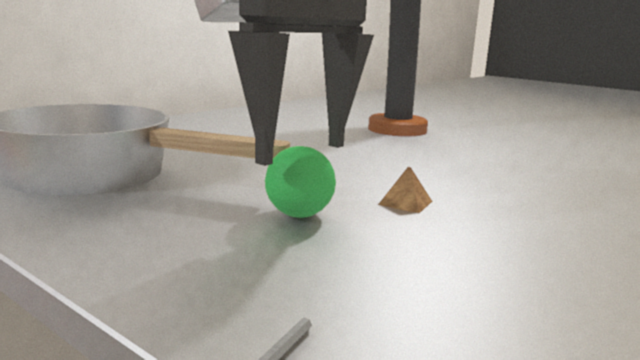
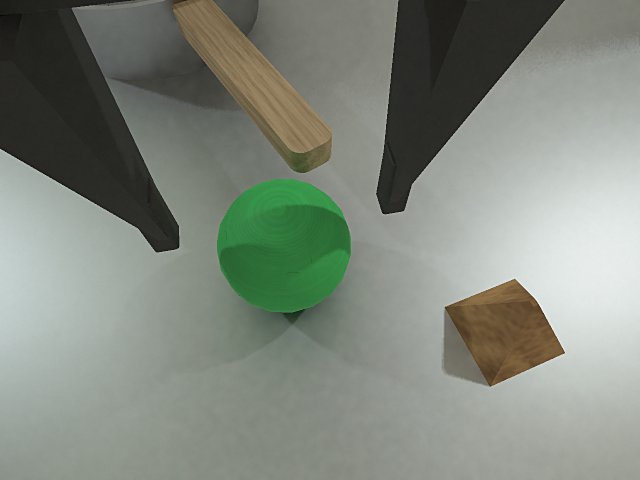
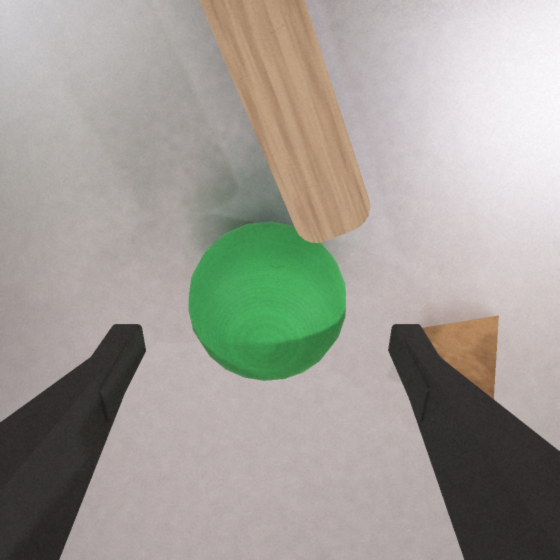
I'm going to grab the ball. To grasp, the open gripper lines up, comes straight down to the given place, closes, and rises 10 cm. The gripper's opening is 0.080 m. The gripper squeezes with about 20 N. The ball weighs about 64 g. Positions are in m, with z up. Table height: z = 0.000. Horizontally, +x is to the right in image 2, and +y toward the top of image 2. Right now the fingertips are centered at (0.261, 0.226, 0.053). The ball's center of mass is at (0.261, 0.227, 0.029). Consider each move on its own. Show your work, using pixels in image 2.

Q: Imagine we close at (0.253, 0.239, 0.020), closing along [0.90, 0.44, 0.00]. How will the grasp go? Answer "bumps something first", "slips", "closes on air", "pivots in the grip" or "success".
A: Open fingertips: (191, 267) and (345, 202)
Their height above the table: 0.020 m
Way in: clear.
The fingers overlap it by 0.037 m from their tips.
Width at the pads: 0.055 m
Once gripped, the pads press on it about 15° from head-on.
Weight: about 64 g
Center of mass: (284, 245), 0.014 m horizontally from the middle of where it's gripped
The pads can hold that.
Answer: success

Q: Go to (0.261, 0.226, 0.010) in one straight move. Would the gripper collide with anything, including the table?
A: Path of the gripper's tip: (281, 219) to (289, 266)
Height above the table: 0.053 m to 0.010 m
Nothing is in the way.
Answer: No.

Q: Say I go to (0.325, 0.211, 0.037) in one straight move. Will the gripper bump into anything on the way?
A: Path of the gripper's tip: (281, 219) to (438, 270)
Height above the table: 0.053 m to 0.037 m
After 0.021 m, a finger hits the ball at (229, 242).
Answer: Yes

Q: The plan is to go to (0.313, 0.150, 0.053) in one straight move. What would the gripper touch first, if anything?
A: Path of the gripper's tip: (281, 219) to (437, 429)
Height above the table: 0.053 m to 0.053 m
Nothing is in the way.
Answer: Nothing
